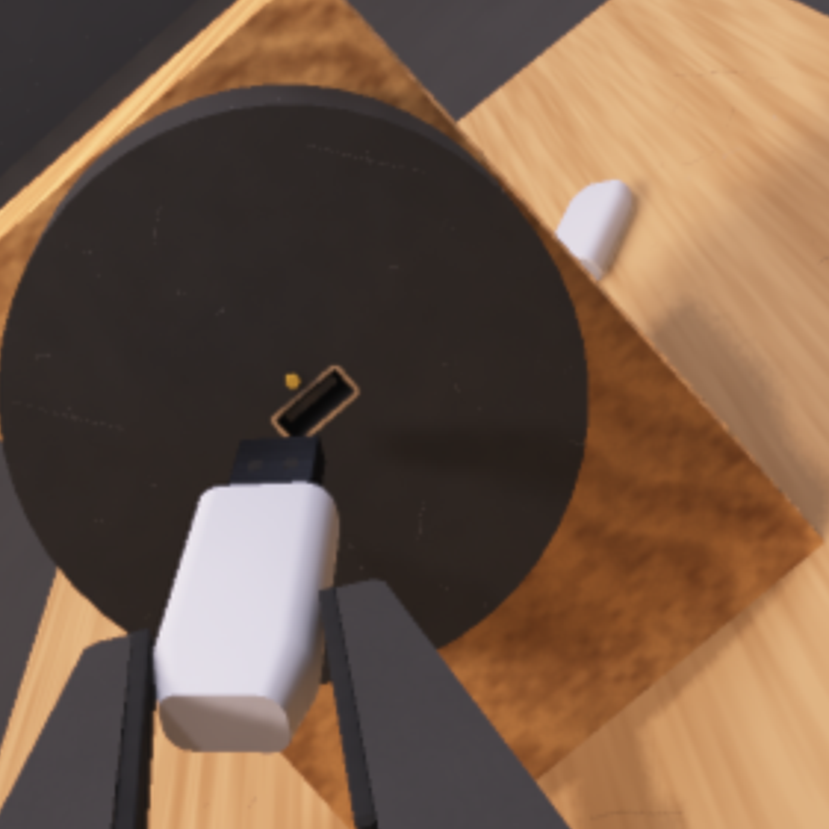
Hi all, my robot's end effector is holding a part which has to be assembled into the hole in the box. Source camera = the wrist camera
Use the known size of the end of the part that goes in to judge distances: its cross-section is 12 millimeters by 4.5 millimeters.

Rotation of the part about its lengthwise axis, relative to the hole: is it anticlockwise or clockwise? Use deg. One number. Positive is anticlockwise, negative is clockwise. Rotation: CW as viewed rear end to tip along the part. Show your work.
Across its tip, its midline runs from (243, 452) to (322, 448)
Matched to the hole, that would run from (252, 470) to (313, 430)
So it's rolled about 29° clockwise
Final answer: -29
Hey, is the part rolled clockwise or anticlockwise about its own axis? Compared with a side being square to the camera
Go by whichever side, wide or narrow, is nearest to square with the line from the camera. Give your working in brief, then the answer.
Across its tip, its midline runs from (243, 452) to (322, 448)
Square to the camera, that would run from (242, 437) to (323, 463)
So it's rolled about 24° anticlockwise
Final answer: anticlockwise
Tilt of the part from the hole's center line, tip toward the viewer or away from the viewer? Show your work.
Tip at (282, 450)
30 mm back along its center line: (243, 629)
If it were straight, that would be at (294, 603)
The difference has a component of 27.2 px away from the viewer
At about 8.36 px/mm, that's 27.2 / 8.36 = 3.3 mm
Its rear end leans asin(3.3 / 30) = 6° that way, so its tip points toward the viewer
Final answer: toward
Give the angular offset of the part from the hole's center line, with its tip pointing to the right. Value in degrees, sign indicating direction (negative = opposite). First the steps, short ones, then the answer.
Tip at (282, 450)
30 mm back along its center line: (243, 629)
If it were straight, that would be at (294, 603)
The difference has a component of 53.4 px to the left
At about 8.54 px/mm, that's 53.4 / 8.54 = 6.3 mm
Its rear end leans asin(6.3 / 30) = 12° that way, so its tip points to the right
Final answer: 12
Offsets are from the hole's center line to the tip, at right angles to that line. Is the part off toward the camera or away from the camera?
away from the camera
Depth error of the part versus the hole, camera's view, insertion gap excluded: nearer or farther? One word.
farther
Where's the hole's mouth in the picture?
(315, 405)
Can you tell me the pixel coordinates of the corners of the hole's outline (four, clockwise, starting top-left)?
(274, 419), (335, 367), (356, 391), (295, 443)
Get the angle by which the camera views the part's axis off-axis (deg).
40
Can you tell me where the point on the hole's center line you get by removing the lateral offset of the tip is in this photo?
(319, 435)
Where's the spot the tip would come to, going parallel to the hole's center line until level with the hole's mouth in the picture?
(280, 420)
